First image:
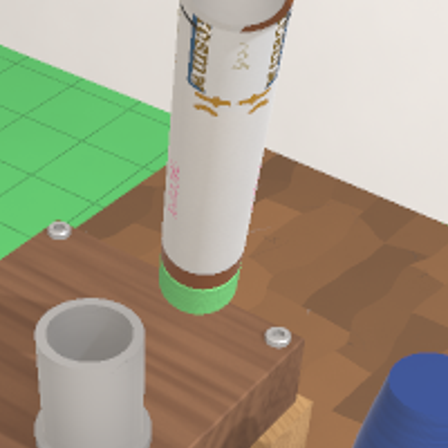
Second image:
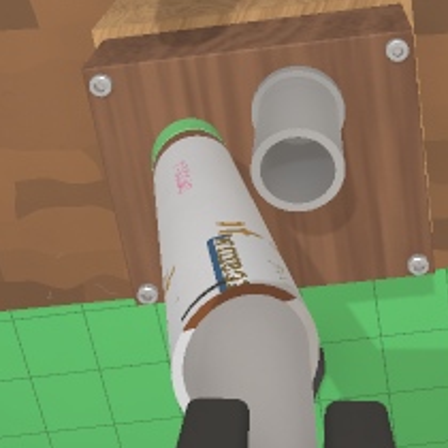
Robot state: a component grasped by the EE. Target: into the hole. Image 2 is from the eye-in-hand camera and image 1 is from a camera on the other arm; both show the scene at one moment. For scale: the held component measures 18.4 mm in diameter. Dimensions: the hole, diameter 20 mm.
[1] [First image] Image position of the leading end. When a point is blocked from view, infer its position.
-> (197, 282)

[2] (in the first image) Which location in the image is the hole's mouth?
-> (89, 332)

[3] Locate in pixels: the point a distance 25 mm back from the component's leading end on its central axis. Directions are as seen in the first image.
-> (206, 221)

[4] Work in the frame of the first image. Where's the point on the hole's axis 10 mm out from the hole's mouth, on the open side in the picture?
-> (88, 297)

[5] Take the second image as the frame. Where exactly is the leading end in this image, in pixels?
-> (188, 153)

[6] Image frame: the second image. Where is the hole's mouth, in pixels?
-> (297, 170)

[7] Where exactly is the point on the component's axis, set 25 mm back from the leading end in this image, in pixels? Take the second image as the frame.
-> (197, 185)

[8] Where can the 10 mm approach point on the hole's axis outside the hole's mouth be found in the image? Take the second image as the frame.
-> (297, 194)

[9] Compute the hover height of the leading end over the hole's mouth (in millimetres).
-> 3 mm

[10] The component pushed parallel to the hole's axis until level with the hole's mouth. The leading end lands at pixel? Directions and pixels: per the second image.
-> (190, 146)

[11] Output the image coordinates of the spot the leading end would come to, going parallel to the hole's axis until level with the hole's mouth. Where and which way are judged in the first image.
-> (197, 292)

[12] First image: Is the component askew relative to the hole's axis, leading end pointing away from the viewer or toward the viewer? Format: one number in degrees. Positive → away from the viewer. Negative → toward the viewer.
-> 22

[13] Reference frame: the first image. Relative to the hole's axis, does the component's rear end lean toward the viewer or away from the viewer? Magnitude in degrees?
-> toward, 22°

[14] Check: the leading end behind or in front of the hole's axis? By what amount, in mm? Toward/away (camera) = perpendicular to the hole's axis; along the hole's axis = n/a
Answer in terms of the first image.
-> behind, 15 mm

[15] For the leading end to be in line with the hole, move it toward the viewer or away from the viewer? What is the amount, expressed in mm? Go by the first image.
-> toward, 15 mm

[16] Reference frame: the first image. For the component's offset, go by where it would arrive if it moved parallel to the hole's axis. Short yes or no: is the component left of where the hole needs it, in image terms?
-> No

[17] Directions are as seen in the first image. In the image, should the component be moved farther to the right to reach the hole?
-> No

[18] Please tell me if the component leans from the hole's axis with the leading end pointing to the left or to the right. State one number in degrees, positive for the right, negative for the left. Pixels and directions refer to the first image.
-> -1

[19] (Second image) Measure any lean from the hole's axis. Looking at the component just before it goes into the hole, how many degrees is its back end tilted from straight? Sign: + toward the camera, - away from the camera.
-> +18°

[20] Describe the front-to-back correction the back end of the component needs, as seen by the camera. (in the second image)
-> Leaning away from the camera
